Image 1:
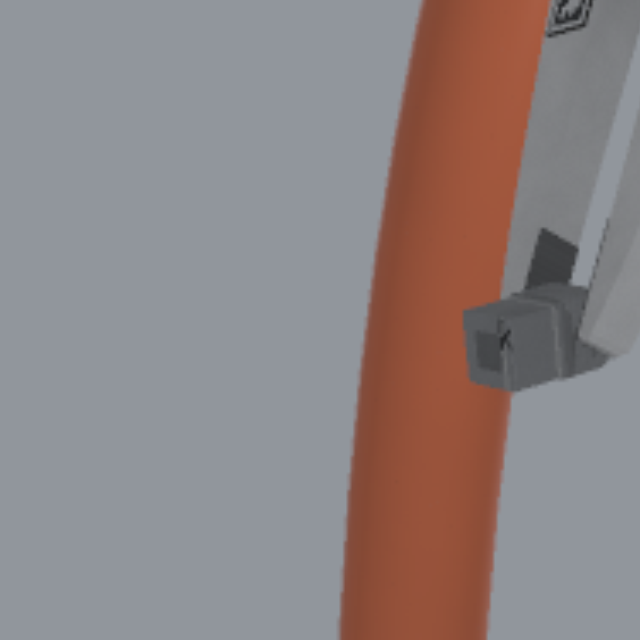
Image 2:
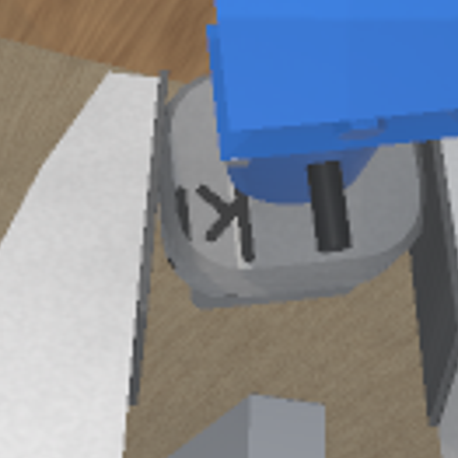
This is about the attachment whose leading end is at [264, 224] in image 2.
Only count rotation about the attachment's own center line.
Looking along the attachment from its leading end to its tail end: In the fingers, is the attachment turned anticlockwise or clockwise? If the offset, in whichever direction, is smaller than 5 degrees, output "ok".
clockwise
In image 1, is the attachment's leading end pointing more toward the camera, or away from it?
toward
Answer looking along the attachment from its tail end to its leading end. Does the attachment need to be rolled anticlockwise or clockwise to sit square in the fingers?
clockwise
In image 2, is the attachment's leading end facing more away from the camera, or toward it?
away
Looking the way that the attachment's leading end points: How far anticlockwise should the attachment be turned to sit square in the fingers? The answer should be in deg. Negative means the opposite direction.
-11
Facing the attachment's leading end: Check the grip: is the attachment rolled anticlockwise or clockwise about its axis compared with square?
clockwise
